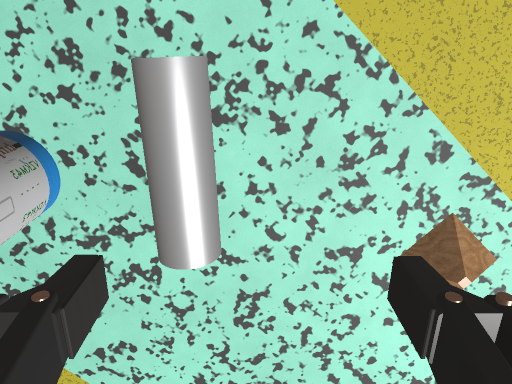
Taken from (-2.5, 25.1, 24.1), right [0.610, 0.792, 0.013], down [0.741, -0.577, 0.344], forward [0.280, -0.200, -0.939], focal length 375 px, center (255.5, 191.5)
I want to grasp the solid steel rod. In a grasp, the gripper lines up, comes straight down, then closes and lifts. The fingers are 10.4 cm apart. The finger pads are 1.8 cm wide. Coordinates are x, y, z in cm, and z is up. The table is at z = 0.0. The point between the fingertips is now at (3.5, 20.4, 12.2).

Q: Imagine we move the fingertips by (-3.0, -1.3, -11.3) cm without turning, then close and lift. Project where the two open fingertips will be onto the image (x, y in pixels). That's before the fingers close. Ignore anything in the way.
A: (121, 155) and (286, 157)

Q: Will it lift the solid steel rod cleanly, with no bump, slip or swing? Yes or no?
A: Yes

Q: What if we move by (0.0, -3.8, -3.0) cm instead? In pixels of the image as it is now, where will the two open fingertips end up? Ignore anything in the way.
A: (70, 284) and (296, 285)

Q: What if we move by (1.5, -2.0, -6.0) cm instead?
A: (141, 253) and (334, 254)

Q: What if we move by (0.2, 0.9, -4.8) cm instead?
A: (158, 214) and (373, 215)
